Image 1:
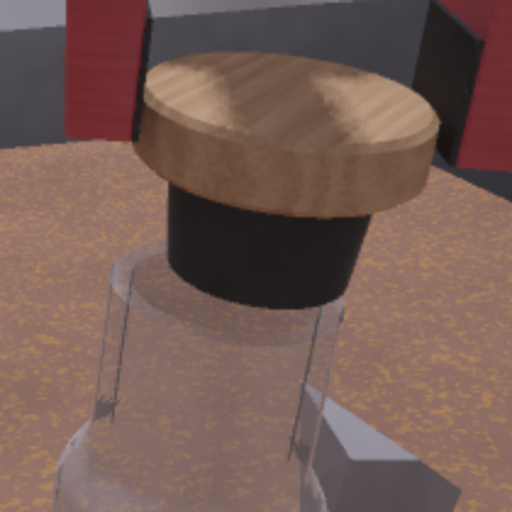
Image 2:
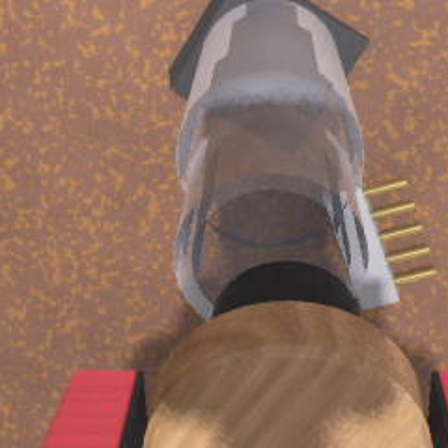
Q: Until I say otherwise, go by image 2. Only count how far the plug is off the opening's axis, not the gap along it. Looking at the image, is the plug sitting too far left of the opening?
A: No

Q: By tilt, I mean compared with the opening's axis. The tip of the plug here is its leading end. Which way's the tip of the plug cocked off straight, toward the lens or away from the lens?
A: Toward

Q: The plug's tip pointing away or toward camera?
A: toward

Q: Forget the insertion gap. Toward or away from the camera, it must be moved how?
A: Toward the camera

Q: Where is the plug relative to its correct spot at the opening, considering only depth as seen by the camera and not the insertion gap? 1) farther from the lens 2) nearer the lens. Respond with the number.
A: 1
